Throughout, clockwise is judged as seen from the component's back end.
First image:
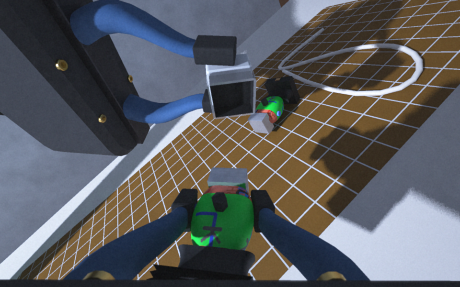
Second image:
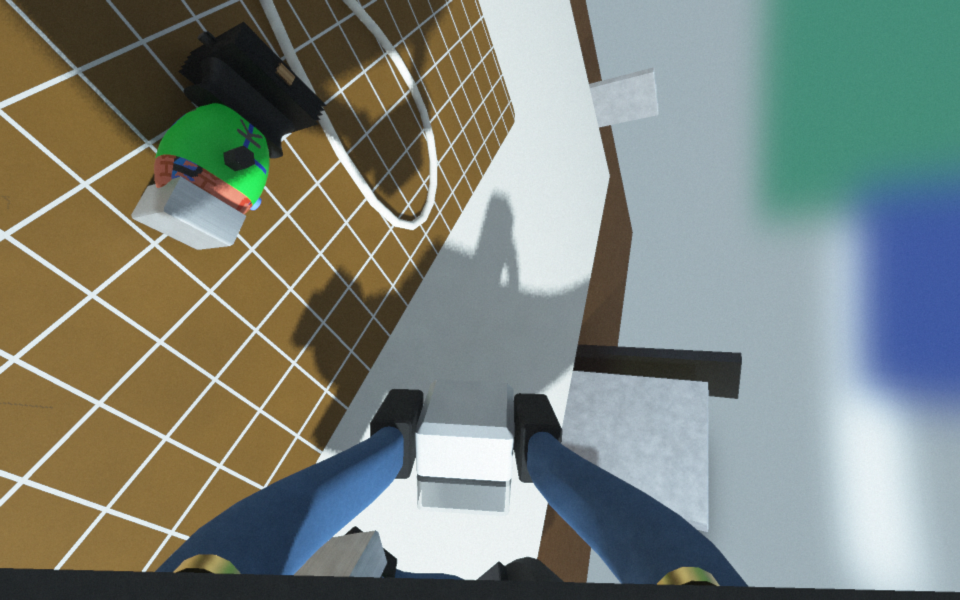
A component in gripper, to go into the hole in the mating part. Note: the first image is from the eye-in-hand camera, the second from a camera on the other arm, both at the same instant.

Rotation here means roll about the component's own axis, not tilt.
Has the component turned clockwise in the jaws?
No

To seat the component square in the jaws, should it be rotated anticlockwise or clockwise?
Clockwise
